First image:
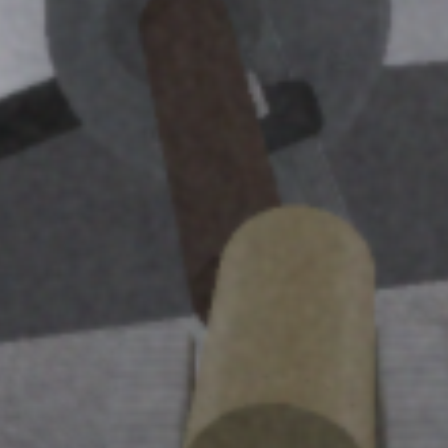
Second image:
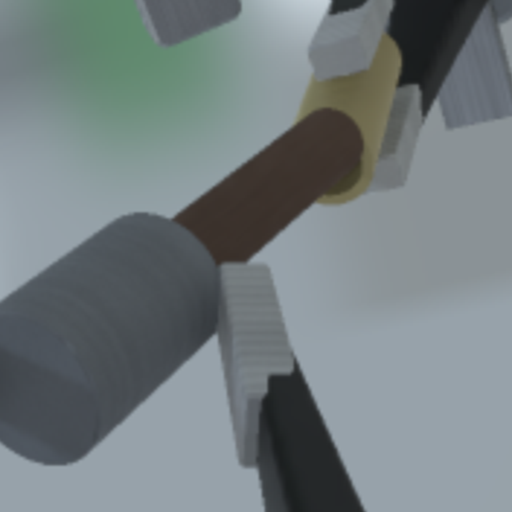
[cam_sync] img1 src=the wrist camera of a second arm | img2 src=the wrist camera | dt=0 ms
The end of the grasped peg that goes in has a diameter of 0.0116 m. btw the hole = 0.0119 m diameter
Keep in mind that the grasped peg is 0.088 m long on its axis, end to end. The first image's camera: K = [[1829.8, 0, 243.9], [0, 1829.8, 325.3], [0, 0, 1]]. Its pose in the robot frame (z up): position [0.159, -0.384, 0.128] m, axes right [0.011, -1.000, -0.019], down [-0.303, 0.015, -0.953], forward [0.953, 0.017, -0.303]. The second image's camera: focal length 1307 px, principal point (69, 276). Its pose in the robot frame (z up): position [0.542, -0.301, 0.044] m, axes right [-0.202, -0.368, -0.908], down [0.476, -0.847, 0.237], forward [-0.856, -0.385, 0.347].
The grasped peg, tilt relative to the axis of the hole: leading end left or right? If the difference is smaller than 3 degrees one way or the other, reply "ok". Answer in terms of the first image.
right

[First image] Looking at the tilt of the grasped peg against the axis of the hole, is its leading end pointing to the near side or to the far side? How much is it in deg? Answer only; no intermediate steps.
far side, 10 degrees

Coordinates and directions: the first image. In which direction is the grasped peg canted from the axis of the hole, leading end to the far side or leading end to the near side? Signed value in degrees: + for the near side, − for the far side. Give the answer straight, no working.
-10

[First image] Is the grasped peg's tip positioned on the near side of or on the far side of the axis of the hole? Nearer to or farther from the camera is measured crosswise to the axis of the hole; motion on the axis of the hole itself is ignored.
far side

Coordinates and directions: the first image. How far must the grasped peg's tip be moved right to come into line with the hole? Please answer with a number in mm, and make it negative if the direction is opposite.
4.8

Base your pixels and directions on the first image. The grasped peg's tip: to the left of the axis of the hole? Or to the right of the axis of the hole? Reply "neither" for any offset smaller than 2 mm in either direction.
left
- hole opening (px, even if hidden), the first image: (296, 278)
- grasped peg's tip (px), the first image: (247, 292)
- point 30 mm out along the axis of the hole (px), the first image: (308, 170)
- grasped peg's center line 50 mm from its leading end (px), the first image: (191, 53)
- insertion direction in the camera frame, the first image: [-0.07, 0.43, -0.90]
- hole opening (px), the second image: (327, 165)
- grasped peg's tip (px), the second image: (330, 141)
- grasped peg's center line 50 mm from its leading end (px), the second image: (184, 260)
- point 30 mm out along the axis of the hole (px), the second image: (297, 262)
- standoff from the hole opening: 1.8 mm
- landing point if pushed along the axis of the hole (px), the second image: (332, 136)
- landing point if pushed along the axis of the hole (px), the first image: (246, 300)

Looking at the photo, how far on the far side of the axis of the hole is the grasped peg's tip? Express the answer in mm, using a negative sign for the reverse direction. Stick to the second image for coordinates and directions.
-5.7

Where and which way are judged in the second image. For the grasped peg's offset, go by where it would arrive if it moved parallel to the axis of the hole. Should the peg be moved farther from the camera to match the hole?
Yes

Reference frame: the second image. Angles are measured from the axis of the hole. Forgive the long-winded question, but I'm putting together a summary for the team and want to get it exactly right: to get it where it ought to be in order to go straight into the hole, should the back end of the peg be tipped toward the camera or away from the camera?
Away
